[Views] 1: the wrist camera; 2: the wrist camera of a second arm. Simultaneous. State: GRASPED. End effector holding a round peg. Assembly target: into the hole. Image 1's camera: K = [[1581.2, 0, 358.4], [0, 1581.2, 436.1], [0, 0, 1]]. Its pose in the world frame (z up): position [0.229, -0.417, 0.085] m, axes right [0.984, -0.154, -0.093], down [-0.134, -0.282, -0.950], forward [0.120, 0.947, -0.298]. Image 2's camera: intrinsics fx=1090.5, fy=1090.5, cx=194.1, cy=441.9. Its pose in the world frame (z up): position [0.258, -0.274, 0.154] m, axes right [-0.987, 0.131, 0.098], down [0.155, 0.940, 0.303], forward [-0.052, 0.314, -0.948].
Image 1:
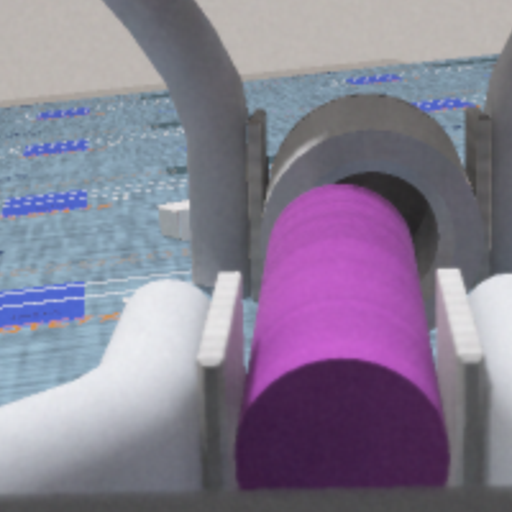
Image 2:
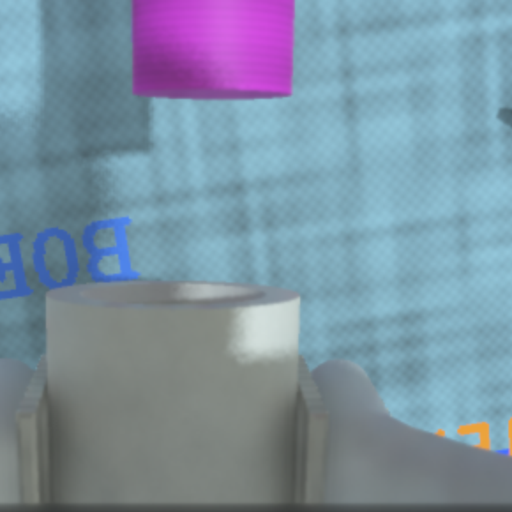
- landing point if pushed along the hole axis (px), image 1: (339, 214)
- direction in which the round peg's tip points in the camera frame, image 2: [-0.01, 0.97, 0.24]
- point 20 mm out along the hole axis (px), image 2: (173, 64)
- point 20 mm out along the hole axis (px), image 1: (377, 293)
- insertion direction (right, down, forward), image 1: [-0.02, -0.36, 0.93]

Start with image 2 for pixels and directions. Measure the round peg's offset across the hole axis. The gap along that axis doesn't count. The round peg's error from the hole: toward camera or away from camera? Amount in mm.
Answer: Toward camera, 3 mm.

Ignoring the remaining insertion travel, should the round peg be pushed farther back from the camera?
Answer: Yes.
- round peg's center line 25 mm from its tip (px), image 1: (341, 336)
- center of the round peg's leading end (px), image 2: (212, 94)
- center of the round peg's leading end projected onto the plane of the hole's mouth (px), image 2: (210, 297)
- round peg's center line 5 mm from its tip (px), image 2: (212, 32)
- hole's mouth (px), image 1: (372, 241)
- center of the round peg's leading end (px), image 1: (340, 256)
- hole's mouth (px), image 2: (172, 293)

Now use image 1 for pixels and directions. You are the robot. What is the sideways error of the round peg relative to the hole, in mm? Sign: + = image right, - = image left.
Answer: -3 mm

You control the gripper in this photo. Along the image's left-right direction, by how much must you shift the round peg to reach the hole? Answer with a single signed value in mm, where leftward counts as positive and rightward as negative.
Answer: -3 mm
